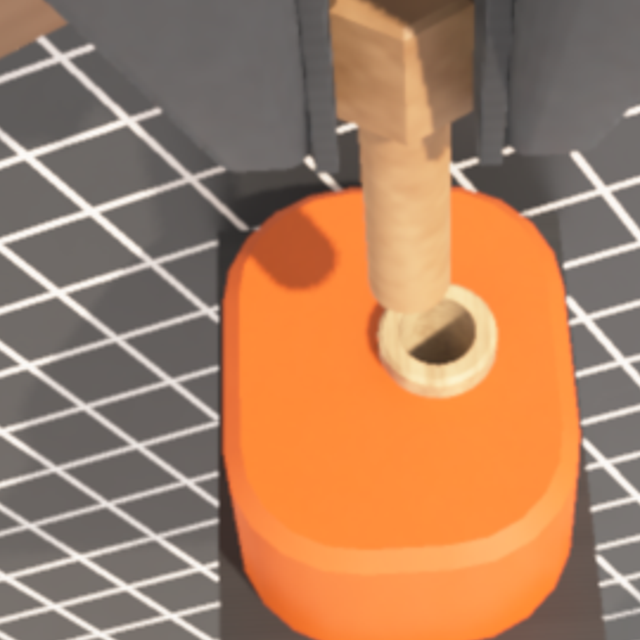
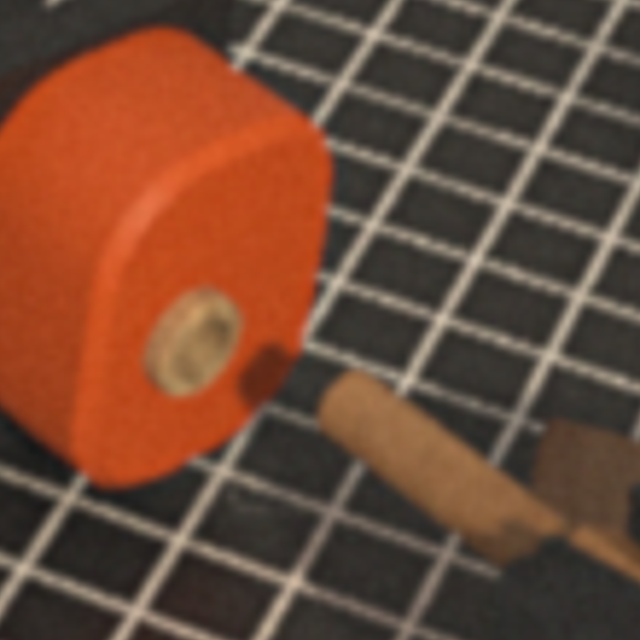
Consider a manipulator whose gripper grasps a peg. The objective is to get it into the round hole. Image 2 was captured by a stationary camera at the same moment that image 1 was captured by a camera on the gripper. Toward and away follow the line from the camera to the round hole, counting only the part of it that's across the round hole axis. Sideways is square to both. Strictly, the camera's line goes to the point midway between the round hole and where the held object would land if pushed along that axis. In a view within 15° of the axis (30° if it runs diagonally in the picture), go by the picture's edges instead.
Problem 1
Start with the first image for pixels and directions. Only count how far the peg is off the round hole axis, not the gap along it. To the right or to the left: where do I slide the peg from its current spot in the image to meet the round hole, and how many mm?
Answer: To the right, 2 mm
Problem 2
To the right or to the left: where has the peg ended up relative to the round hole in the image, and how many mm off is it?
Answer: To the left, 2 mm
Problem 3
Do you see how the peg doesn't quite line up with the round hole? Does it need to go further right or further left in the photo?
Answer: It needs to go further right.
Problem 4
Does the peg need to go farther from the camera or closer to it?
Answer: Farther from the camera, by 3 mm.
